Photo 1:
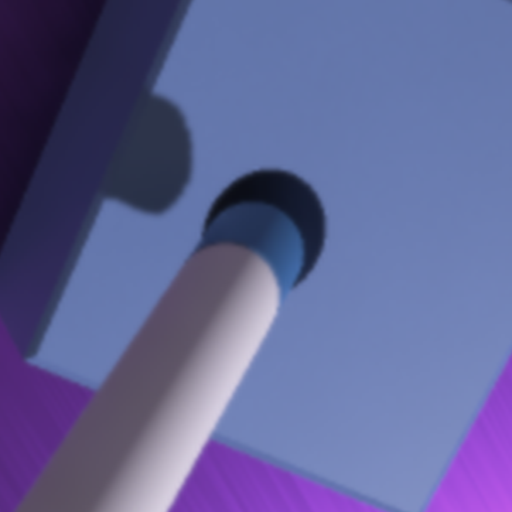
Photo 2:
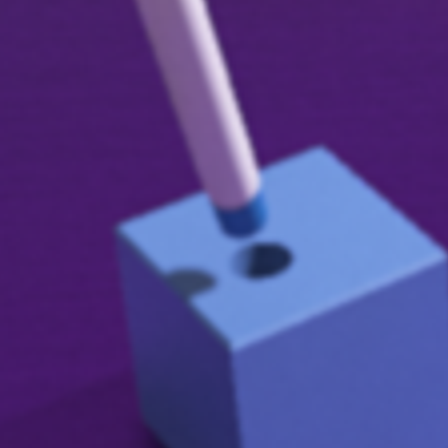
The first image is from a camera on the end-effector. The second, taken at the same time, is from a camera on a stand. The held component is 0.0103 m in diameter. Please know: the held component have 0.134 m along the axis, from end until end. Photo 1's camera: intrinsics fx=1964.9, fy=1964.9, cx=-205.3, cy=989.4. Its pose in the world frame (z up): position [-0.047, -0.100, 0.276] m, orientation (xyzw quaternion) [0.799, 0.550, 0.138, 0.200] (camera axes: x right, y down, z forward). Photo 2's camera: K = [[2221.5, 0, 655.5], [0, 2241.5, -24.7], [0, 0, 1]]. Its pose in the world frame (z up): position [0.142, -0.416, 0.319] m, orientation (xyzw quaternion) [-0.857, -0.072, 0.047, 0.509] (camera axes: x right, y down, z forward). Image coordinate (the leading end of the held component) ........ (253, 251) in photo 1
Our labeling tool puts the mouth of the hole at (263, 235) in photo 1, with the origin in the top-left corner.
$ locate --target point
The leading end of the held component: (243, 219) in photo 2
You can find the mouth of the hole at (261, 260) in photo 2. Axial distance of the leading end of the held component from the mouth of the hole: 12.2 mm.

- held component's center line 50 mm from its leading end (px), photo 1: (129, 453)
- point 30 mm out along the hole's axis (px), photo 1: (330, 277)
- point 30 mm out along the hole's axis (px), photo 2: (247, 136)
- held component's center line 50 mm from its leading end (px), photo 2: (196, 80)
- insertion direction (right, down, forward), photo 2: [0.01, 0.88, 0.48]
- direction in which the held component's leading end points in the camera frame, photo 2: [0.02, 0.59, 0.81]
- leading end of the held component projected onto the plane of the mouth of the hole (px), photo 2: (249, 269)
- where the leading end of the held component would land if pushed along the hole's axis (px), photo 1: (230, 235)
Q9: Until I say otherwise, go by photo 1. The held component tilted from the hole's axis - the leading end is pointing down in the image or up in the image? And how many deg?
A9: up, 12°
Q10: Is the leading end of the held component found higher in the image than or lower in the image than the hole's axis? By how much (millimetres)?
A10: 0.0 mm
